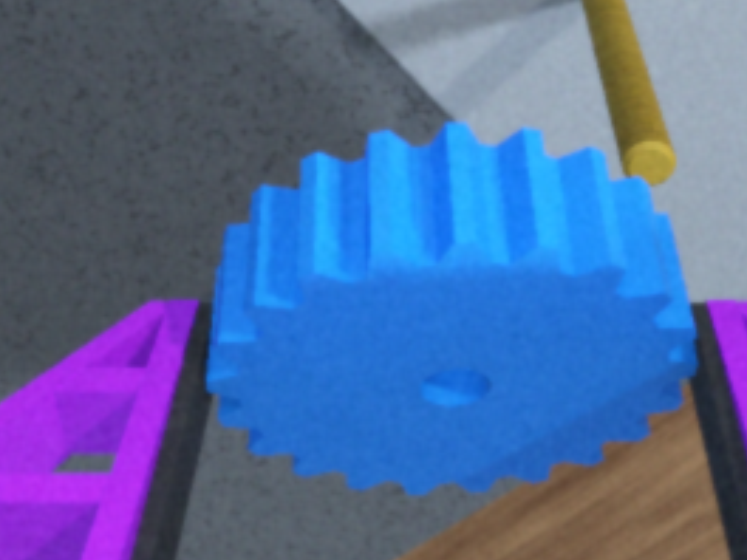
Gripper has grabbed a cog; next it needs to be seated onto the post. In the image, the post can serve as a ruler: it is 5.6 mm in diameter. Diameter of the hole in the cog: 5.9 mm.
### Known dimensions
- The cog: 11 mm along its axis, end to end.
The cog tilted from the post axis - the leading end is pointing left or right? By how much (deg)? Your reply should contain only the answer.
0 degrees
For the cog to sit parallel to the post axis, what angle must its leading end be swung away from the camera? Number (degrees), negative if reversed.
18
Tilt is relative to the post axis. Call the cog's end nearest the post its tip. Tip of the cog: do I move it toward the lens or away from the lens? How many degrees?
Away from the lens, 18°
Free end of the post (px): (650, 167)
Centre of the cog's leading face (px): (447, 274)
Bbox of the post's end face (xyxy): [629, 149, 670, 184]
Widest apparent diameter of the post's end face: 42 px
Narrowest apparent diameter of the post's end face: 34 px
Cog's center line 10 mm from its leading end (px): (454, 373)
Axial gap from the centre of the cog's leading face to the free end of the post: 17.8 mm
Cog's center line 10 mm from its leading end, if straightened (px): (447, 349)
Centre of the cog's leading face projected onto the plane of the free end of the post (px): (447, 168)
